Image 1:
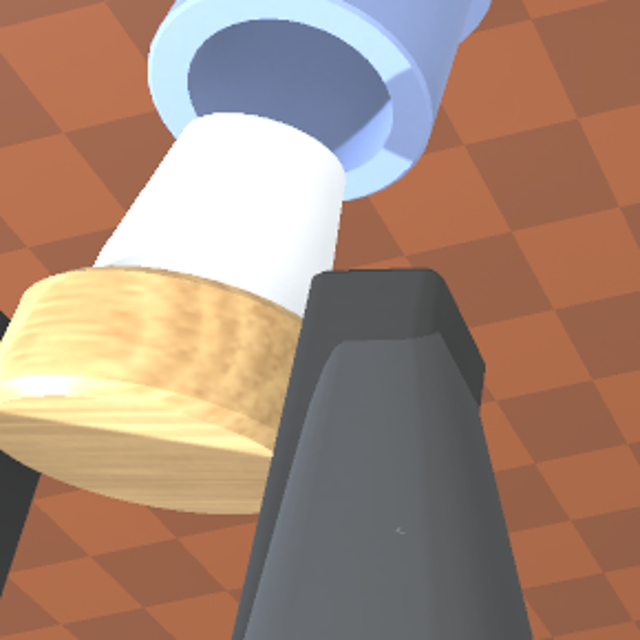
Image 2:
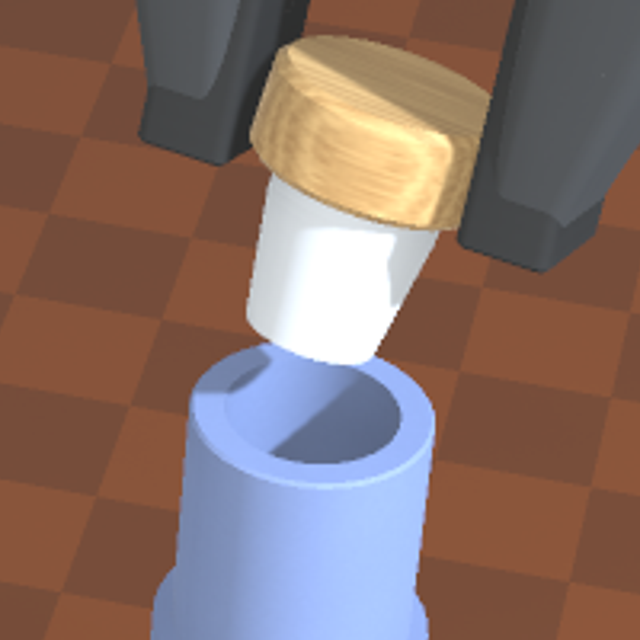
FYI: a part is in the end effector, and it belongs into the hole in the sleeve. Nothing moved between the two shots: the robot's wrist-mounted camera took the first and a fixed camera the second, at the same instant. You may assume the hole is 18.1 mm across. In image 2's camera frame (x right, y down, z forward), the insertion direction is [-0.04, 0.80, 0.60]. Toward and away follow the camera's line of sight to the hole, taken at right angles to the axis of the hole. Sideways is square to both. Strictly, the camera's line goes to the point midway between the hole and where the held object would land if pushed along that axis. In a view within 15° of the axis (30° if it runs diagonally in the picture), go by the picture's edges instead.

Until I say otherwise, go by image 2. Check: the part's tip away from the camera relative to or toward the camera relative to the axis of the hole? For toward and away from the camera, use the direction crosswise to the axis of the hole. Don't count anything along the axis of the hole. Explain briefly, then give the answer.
Image 2: leading end at [309, 332], hole at [312, 410]
Image 1: leading end at [265, 160], hole at [291, 101]
Let g be the gap along the axis, d the offset away from image 2's camera, and s the offset to the right in image 2
s ≈ -1.1 mm
In image 2 it looks 7.8 mm out along the axis: 0.81 g + 0.59 d = 7.8
In image 1 it looks 0.0 mm across the axis (right is positive): 0.8 d - 0.6 s = 0.0
Solving: g = 10.2 mm, d = -0.8 mm
Final answer: Toward
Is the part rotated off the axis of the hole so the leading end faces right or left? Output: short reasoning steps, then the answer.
Leading end at [309, 332]
20 mm back along its center line: [373, 153]
If it were straight, that would be at [327, 165]
The difference has a component of 44.4 px right
At about 10.22 px/mm, that's 44.4 / 10.22 = 4.3 mm
Its rear end leans asin(4.3 / 20) = 12° that way, so its leading end points left
Final answer: Left
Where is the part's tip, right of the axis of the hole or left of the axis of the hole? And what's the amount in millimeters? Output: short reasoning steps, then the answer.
Leading end at [309, 332], hole at [312, 410]
Gap along the axis ≈ 10.3 mm
Pushed straight in, it lands at [301, 414]
Its miss has a component of 10.7 px left
Scale that way ≈ 9.85 px/mm
Offset = 10.7 / 9.85 = 1.1 mm
Final answer: Left, 1.1 mm
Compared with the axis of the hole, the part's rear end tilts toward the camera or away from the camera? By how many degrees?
Away, 13°
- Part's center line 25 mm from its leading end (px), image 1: [160, 429]
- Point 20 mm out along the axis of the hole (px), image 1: [225, 245]
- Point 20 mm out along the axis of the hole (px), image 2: [329, 249]
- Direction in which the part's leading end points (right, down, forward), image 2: [-0.28, 0.87, 0.41]
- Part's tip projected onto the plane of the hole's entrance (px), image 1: [296, 91]
